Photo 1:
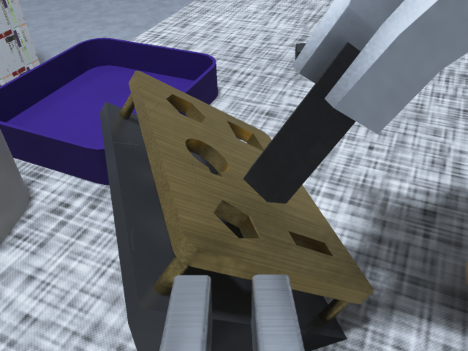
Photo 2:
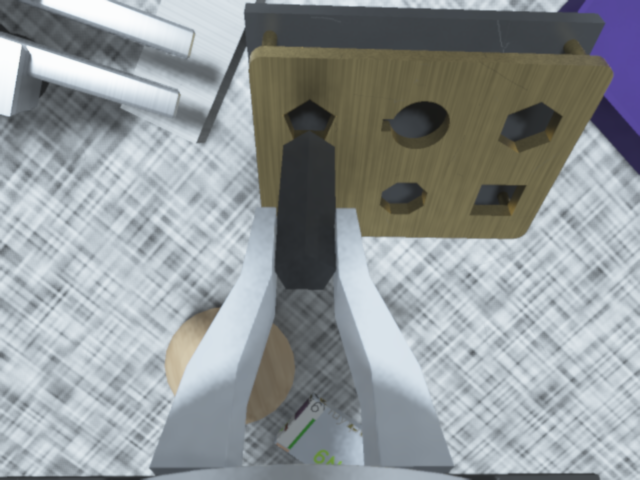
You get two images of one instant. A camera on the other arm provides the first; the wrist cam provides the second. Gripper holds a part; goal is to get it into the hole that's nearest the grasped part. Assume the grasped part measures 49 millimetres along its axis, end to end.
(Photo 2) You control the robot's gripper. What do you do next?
It's lined up and straight, so push it straight in.
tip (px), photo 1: [264, 187]
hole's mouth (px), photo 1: [237, 220]
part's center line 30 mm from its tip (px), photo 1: [324, 112]
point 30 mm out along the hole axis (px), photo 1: [292, 150]
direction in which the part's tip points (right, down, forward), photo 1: [-0.56, 0.74, 0.38]
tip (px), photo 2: [308, 152]
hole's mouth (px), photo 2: [309, 123]
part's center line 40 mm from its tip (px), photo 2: [305, 248]
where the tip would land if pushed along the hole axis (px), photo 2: [309, 124]
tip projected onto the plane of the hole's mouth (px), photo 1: [237, 220]
